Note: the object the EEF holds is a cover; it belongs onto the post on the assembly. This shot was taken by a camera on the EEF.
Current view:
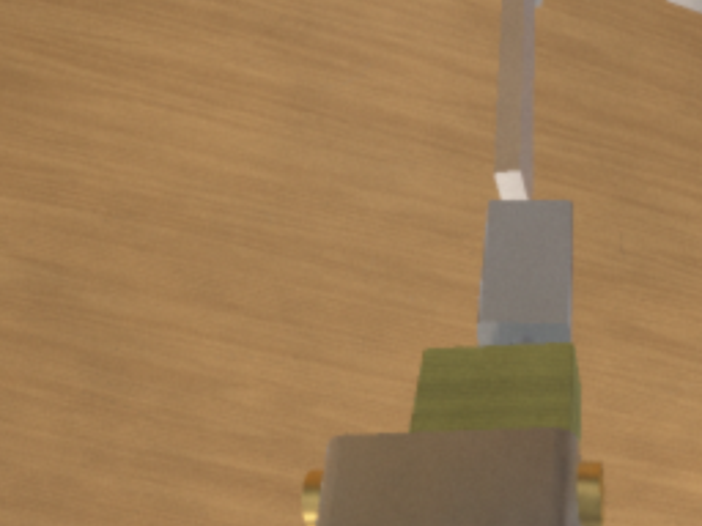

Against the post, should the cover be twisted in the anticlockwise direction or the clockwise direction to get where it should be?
anticlockwise
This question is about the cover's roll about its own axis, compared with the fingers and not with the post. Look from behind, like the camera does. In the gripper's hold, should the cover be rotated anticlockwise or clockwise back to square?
It should be rotated anticlockwise by 5.5 degrees.
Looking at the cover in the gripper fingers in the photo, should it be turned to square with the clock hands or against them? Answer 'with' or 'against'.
against
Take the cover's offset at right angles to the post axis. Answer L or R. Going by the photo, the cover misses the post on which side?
R
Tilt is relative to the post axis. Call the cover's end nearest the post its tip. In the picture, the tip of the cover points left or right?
right
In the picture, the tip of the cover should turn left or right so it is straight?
left
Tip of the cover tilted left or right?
Right
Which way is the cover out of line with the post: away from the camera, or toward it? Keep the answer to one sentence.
It is out of line toward the camera.
